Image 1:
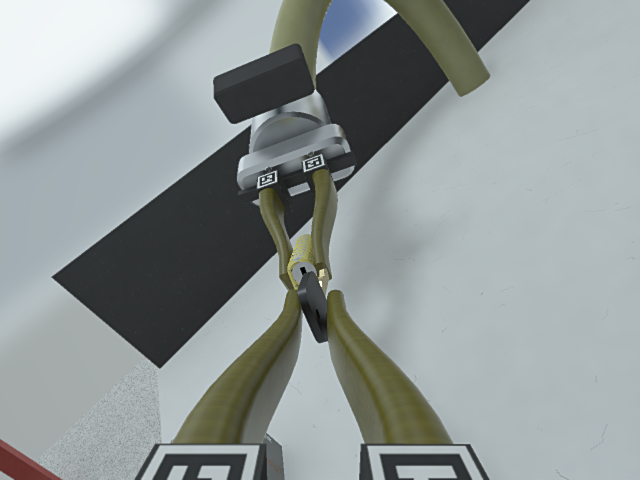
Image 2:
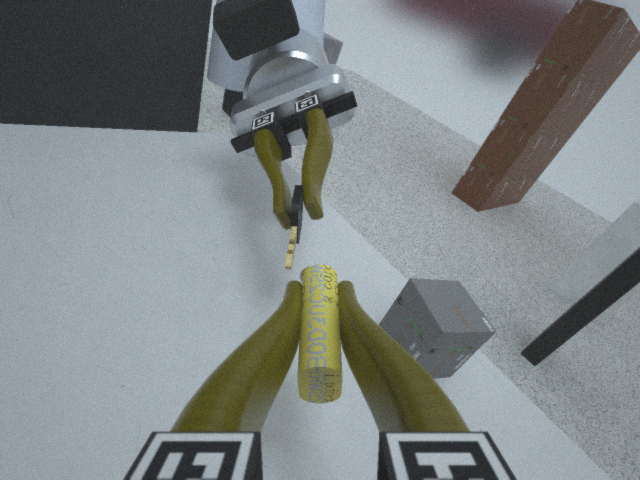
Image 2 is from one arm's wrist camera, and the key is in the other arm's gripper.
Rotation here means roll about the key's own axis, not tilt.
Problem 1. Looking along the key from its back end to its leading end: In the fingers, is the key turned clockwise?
No

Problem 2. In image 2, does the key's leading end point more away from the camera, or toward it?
Toward
